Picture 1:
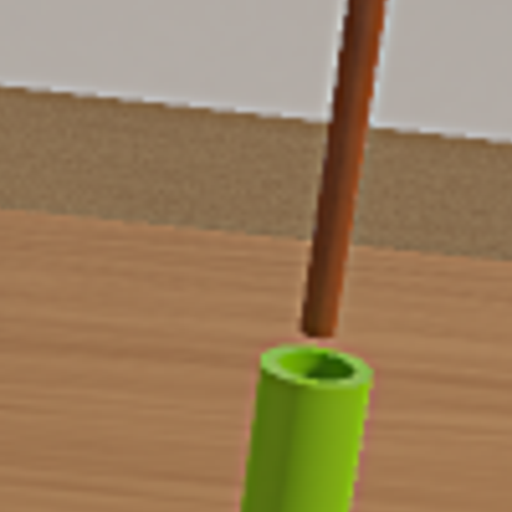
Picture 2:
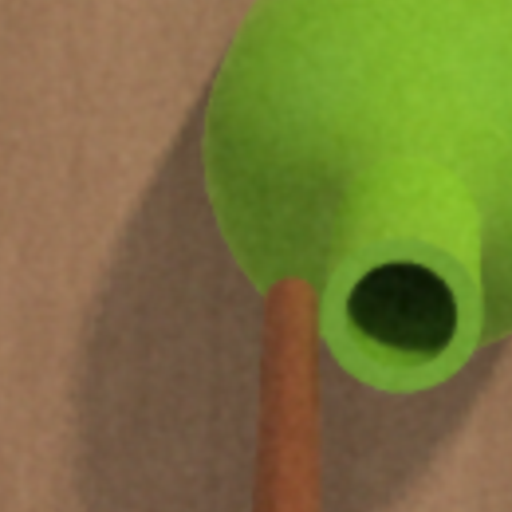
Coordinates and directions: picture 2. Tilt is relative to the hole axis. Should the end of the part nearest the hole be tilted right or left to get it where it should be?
right
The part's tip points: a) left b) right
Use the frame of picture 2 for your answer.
a
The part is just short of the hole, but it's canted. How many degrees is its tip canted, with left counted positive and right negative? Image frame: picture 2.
+3°
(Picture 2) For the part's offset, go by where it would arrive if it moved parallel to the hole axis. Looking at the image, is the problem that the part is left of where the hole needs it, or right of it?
It's left of it.
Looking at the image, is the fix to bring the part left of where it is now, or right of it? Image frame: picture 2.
The fix is to bring it right.
